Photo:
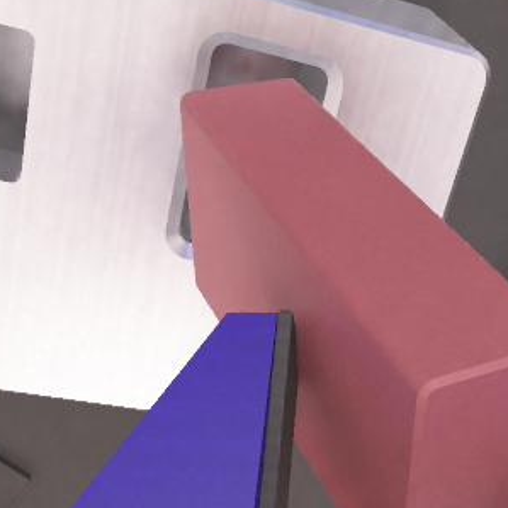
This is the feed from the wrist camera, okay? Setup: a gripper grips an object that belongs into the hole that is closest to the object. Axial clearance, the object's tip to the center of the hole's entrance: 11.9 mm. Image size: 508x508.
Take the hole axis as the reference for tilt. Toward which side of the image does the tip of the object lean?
Left
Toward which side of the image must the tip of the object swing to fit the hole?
Right
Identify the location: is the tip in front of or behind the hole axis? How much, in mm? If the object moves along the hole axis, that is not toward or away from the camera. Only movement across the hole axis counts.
0 mm
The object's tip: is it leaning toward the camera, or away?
toward
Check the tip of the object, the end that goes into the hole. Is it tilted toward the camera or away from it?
Toward the camera
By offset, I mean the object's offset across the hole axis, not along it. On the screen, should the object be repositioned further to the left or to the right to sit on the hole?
It should be repositioned further to the right.
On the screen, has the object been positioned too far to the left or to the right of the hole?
It has been positioned too far to the left.
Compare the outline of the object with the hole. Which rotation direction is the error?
Counterclockwise
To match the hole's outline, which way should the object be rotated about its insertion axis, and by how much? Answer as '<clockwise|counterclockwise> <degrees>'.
clockwise 16
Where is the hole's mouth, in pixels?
[252, 162]
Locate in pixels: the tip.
[243, 188]
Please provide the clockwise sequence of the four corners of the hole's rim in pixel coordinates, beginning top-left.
[214, 42], [333, 73], [284, 266], [176, 245]
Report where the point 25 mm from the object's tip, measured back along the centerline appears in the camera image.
[317, 279]
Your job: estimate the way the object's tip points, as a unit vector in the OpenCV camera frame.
[-0.47, -0.59, 0.66]
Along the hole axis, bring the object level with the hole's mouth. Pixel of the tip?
[239, 161]
